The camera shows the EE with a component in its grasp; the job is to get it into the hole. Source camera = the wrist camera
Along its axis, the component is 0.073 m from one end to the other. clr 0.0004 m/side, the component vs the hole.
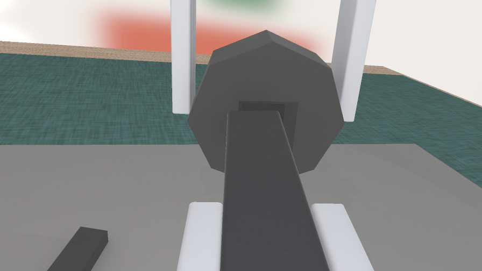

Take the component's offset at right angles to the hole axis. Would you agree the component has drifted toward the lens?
Yes
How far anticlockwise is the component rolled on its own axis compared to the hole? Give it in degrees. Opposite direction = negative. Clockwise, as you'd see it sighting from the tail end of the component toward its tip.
2
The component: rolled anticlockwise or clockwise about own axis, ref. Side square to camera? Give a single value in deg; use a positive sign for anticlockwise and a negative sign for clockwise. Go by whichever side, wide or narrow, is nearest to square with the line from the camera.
-7
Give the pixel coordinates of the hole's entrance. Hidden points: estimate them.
(266, 128)
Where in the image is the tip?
(253, 133)
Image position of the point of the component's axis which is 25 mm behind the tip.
(257, 169)
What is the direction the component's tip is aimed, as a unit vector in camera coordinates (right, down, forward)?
[-0.02, -0.47, 0.88]
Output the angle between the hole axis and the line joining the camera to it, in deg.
27
